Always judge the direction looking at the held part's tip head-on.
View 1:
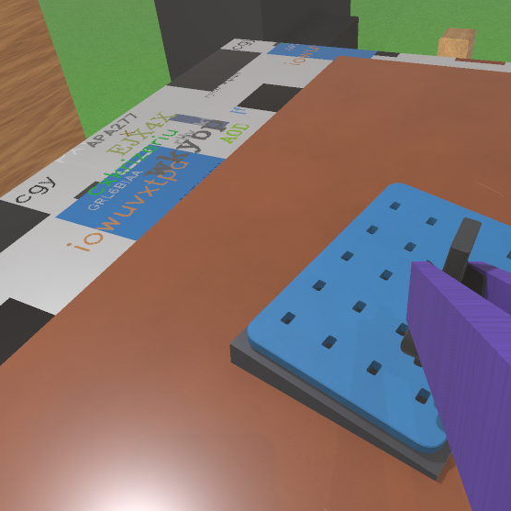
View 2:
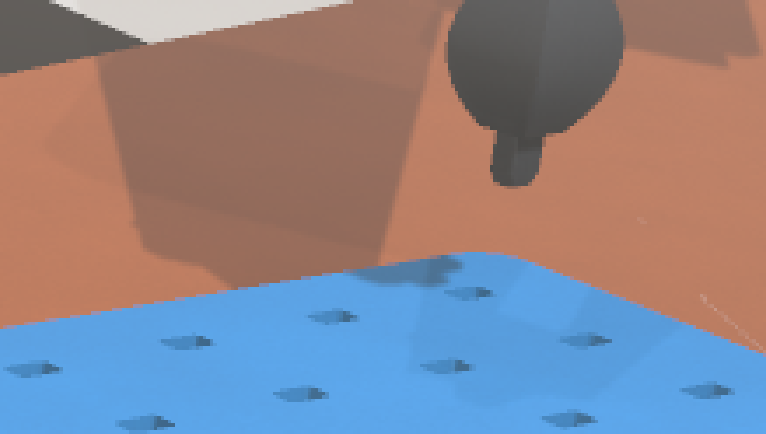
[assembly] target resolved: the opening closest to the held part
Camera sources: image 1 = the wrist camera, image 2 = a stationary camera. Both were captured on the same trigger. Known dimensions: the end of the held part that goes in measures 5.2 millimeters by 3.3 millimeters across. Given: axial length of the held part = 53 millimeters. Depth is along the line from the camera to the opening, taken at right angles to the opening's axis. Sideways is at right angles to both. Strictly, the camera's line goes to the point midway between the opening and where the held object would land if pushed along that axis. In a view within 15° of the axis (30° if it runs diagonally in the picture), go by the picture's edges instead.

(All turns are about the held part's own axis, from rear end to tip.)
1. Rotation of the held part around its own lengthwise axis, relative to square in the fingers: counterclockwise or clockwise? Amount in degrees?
29 deg counterclockwise
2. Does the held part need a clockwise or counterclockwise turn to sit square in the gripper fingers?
clockwise
